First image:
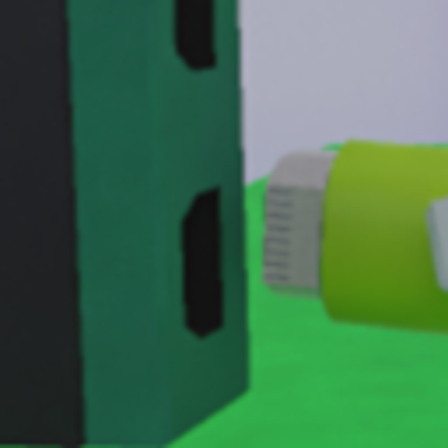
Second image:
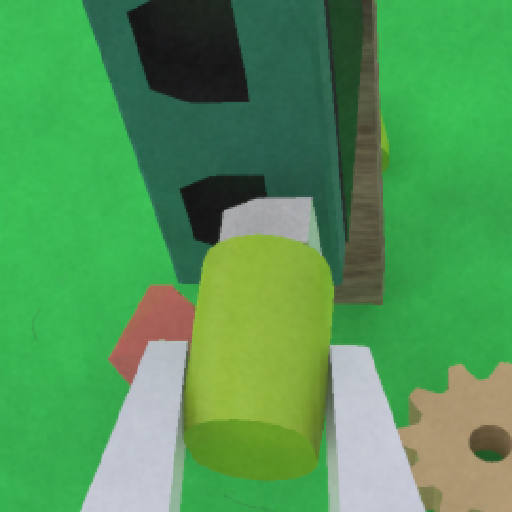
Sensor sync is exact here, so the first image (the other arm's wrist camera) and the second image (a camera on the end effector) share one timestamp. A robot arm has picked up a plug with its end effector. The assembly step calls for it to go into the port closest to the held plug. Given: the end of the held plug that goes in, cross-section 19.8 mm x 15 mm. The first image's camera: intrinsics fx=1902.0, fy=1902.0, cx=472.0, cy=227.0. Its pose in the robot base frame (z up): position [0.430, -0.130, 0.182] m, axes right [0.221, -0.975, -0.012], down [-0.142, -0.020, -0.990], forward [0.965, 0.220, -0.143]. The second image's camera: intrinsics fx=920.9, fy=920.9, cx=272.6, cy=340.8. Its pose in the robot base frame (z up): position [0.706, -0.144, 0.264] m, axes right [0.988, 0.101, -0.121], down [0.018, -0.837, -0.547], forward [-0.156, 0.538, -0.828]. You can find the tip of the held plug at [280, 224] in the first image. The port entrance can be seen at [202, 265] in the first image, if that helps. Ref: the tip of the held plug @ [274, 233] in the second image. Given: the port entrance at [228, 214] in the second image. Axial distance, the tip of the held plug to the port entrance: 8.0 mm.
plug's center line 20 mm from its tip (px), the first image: [418, 238]
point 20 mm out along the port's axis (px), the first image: [343, 269]
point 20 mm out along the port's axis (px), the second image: [213, 305]
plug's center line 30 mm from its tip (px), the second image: [257, 392]
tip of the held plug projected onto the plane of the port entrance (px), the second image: [279, 197]
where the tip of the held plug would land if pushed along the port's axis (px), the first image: [226, 222]
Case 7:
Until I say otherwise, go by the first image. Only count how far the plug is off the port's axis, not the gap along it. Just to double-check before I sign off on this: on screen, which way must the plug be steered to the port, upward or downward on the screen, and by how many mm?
Downward, 6 mm
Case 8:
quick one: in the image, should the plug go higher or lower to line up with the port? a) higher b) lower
b
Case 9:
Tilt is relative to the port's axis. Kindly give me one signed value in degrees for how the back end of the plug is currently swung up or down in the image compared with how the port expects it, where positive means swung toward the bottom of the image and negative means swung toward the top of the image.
+4.4°
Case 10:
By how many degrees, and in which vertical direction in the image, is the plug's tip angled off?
4.4° up
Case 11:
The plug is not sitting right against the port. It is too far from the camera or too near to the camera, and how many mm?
Too far from the camera, by 9 mm.
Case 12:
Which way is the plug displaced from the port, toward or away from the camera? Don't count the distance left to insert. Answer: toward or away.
away
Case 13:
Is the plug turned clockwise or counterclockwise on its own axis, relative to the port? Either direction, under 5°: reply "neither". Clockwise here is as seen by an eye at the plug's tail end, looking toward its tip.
neither
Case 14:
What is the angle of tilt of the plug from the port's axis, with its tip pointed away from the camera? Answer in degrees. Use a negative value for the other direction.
-0.8
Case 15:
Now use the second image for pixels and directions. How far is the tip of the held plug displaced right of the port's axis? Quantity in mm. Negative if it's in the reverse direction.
+8
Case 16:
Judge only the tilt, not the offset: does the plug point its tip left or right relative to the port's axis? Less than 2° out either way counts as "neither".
neither
